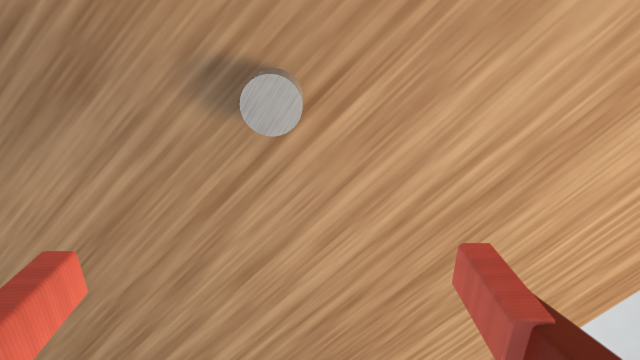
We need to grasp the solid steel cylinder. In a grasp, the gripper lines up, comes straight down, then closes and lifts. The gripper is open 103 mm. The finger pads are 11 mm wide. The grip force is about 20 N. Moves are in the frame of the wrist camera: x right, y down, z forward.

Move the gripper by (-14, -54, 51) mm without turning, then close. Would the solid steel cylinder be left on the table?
No.

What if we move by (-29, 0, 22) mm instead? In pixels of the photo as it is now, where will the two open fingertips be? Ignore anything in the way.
(37, 256) and (346, 250)

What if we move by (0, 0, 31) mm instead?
(138, 250) and (424, 245)

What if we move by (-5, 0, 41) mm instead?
(137, 245) and (402, 240)
